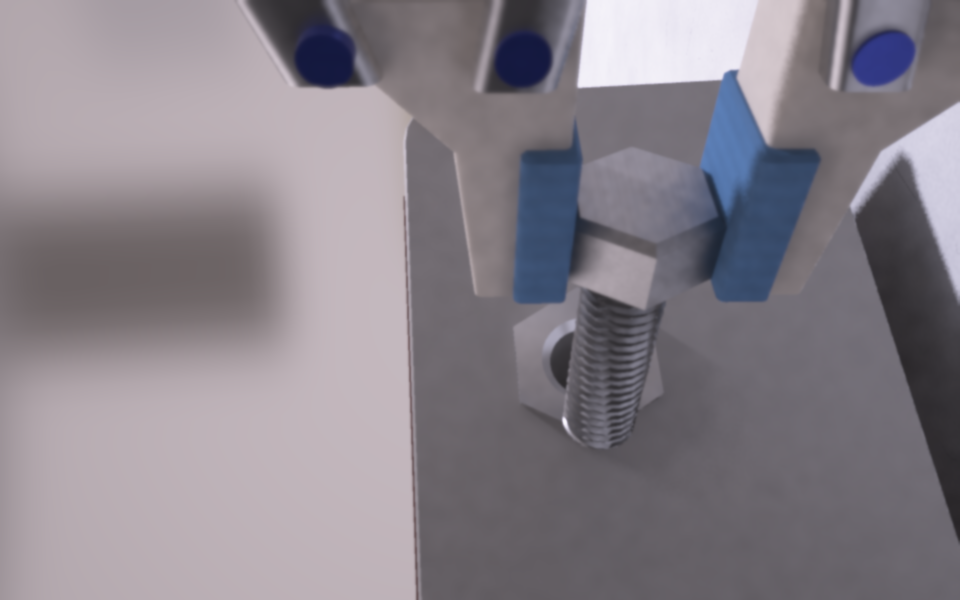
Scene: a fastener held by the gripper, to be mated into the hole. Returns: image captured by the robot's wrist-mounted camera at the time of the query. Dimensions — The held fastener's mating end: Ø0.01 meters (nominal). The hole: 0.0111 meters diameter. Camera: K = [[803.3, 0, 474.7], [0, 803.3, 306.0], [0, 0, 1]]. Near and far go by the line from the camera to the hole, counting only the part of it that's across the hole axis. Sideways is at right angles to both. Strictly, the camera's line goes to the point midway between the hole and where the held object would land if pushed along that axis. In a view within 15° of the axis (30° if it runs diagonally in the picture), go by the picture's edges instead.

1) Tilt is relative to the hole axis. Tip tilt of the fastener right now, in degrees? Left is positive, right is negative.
-6°

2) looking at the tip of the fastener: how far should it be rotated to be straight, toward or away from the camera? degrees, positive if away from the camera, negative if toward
+17°

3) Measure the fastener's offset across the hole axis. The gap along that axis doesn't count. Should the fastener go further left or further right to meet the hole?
left

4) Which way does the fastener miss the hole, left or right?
right

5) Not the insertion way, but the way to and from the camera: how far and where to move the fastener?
11.1 mm farther from the camera

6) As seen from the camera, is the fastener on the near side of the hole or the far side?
near

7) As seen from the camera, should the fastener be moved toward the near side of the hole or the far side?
far
